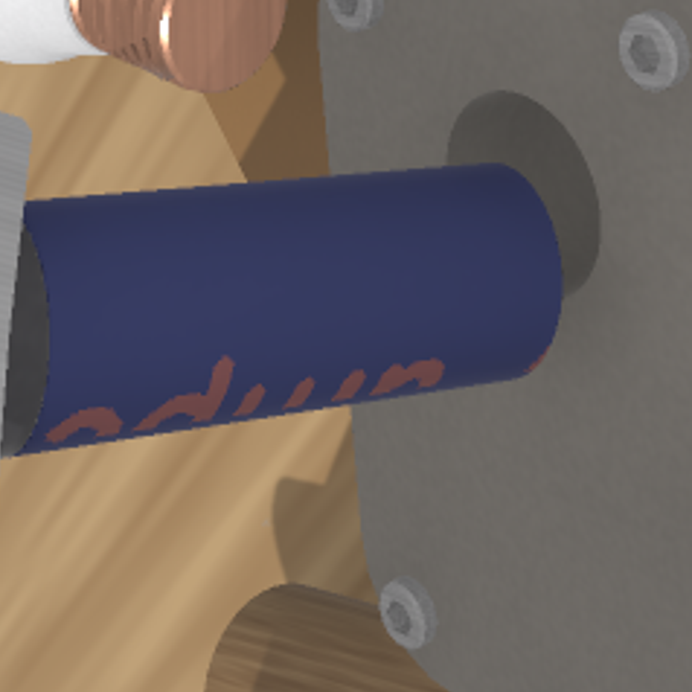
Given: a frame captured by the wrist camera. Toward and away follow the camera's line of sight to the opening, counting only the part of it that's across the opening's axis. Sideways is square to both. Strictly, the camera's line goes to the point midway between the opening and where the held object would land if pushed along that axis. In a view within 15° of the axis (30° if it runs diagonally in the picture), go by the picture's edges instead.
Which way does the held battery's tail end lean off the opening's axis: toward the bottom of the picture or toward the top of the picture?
up

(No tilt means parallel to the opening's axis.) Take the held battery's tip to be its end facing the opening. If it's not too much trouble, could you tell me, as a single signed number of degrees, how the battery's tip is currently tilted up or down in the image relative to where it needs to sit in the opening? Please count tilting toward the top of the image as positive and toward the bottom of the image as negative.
-14°

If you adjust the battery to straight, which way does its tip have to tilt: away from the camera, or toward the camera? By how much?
Away from the camera, 4 degrees

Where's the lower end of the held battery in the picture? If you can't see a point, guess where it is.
(503, 269)

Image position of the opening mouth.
(520, 196)

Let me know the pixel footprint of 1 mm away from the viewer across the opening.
9.5

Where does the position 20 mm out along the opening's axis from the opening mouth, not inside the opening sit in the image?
(302, 289)

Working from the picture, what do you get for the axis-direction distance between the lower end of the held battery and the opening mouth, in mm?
3.6 mm

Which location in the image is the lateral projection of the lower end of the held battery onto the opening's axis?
(484, 211)

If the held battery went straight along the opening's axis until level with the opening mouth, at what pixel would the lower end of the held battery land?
(539, 252)

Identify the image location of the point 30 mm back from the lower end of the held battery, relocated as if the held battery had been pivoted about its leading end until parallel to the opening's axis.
(146, 433)
